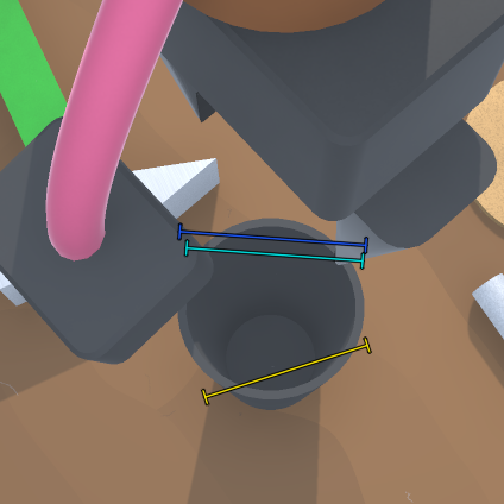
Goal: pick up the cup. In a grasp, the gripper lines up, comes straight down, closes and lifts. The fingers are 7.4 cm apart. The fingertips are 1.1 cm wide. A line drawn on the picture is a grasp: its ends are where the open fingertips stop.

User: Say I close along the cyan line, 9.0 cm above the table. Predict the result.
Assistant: It slips out as the fingers close.
